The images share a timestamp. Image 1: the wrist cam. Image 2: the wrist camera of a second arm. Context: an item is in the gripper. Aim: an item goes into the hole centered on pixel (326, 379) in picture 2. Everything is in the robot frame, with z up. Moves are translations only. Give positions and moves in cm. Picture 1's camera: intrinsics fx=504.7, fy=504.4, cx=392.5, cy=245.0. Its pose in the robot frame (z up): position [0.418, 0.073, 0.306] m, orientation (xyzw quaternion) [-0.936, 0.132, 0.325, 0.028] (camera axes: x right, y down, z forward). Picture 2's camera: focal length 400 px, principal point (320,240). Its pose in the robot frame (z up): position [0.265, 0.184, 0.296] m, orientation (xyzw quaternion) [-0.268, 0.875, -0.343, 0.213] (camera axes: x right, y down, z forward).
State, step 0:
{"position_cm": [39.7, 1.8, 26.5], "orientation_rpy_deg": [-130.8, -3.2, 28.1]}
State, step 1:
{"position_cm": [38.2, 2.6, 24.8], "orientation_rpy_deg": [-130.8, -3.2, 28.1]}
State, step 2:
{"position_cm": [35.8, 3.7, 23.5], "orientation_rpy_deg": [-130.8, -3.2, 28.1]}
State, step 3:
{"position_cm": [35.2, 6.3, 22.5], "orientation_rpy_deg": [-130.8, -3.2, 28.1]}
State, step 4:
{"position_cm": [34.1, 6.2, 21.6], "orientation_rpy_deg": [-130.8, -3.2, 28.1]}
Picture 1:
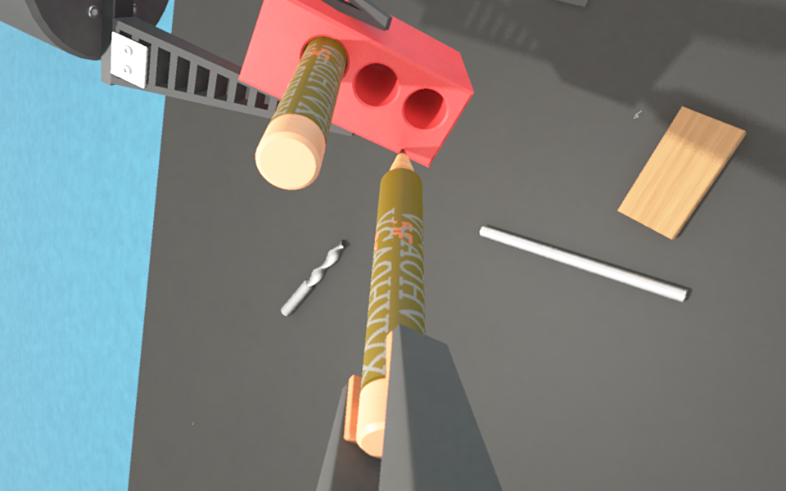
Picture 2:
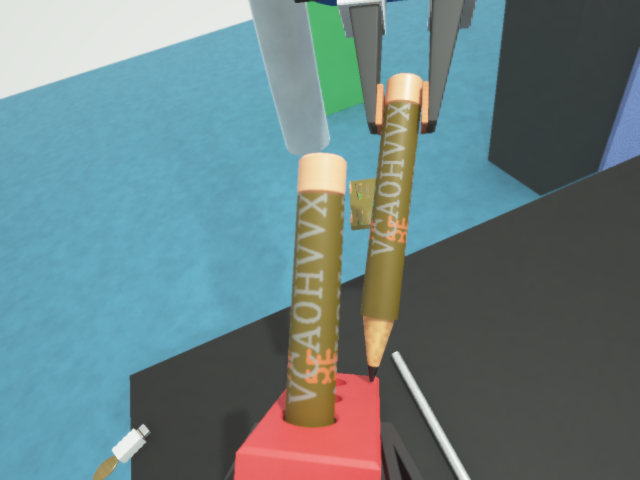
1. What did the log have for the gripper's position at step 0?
[39.7, 1.8, 26.5]

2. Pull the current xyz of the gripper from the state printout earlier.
[34.1, 6.2, 21.6]
